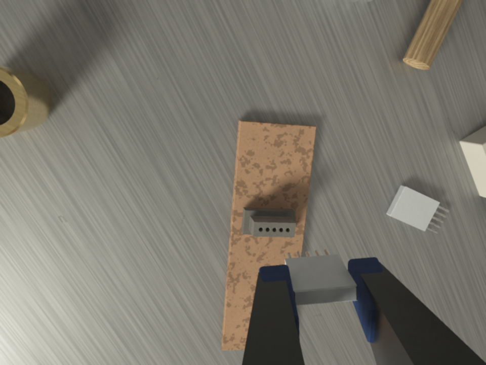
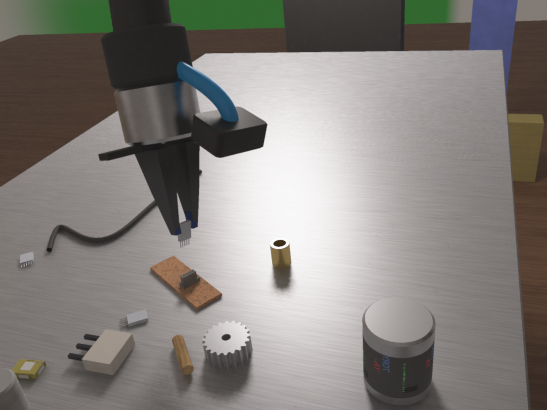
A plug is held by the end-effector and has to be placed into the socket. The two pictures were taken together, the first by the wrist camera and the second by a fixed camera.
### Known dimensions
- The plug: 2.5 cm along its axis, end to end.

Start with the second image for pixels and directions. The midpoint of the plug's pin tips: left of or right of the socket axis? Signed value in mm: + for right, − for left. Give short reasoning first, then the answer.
Tip at (184, 245), socket at (187, 273)
Gap along the axis ≈ 35.8 mm
Pushed straight in, it lands at (191, 275)
Its miss has a component of 2.8 px right
Scale that way ≈ 1.01 px/mm
Offset = 2.8 / 1.01 = 2.8 mm
Answer: 2.8
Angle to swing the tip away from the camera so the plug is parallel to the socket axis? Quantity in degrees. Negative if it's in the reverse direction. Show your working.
If it were straight, the plug would be seen about 58° from end-on
It's seen about 62° from end-on
Its back end leans 62 - 58 = 4° farther from the camera, so its tip points closer to the camera
Answer: 4
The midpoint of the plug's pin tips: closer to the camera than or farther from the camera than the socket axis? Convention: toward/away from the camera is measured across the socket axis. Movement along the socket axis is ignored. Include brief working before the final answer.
The second image: tip at (184, 245), socket at (187, 273)
The first image: tip at (307, 252), socket at (274, 229)
Let g be the gap along the axis, d the offset away from the second image's camera, and s the offset to the right in the second image
s ≈ 2.8 mm
In the second image it looks 26.5 mm out along the axis: 0.82 g + 0.58 d = 26.5
In the first image it looks 3.2 mm across the axis (right is positive): -0.91 d - 0.4 s = 3.2
Solving: g = 35.7 mm, d = -4.7 mm
Answer: Closer
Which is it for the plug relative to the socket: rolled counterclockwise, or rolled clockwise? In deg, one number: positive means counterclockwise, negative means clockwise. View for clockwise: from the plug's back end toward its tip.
10
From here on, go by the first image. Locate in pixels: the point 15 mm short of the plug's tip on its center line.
(317, 275)
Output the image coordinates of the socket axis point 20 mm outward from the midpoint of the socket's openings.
(290, 250)
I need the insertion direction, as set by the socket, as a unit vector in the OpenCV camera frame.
[-0.18, -0.21, 0.96]
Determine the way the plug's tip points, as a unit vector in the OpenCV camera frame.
[0.00, -0.20, 0.98]
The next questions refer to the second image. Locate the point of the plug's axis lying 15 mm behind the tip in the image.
(184, 232)
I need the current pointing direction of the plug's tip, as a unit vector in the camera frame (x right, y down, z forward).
[-0.04, 0.92, 0.40]
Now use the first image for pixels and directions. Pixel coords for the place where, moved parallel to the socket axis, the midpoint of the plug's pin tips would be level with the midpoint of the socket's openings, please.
(274, 215)
